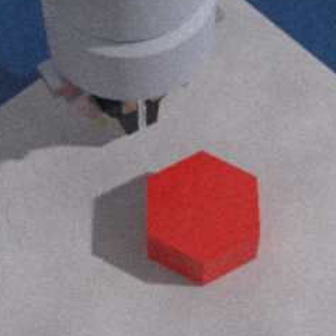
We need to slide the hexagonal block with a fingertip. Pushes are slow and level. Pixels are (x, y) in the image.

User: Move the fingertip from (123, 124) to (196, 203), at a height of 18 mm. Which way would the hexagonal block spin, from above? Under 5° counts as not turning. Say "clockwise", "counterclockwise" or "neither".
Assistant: neither
